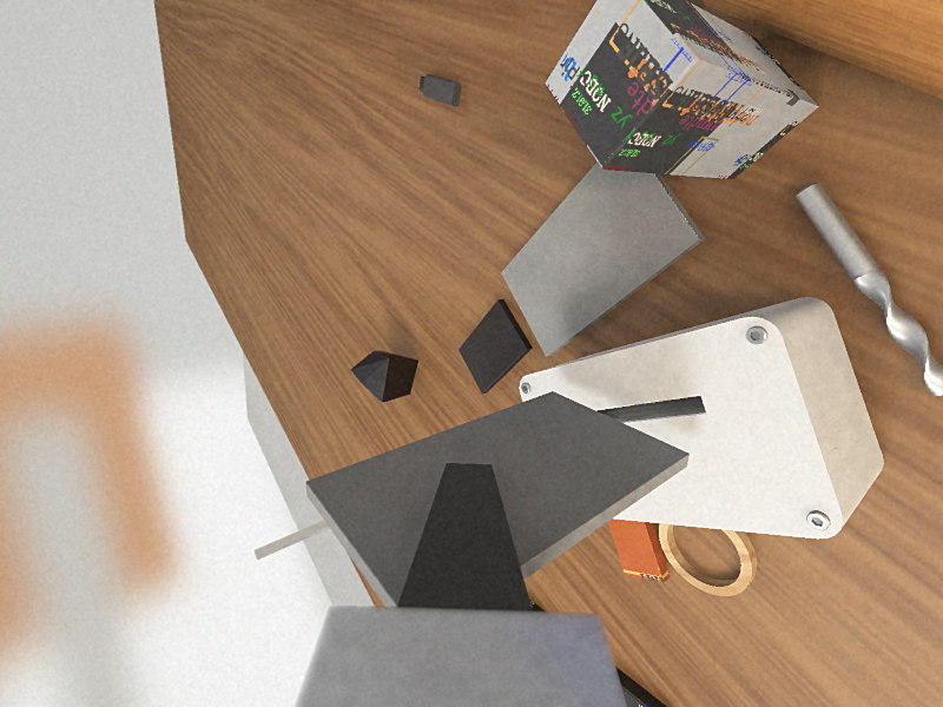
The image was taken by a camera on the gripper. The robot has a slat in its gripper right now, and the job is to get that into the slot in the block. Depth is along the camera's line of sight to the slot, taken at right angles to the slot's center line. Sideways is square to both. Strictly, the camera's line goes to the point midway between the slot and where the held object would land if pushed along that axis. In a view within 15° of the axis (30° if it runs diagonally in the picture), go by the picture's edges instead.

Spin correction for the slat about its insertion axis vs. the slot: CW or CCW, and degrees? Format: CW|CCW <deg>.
CCW 29

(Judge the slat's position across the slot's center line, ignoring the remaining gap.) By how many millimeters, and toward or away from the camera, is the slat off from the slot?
1.7 mm away from the camera.

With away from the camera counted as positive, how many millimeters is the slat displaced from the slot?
1.7 mm

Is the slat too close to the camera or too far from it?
Too far

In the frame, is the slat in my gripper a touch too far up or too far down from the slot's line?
down

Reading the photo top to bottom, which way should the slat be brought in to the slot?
Toward the top

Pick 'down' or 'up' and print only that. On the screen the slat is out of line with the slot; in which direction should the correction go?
up
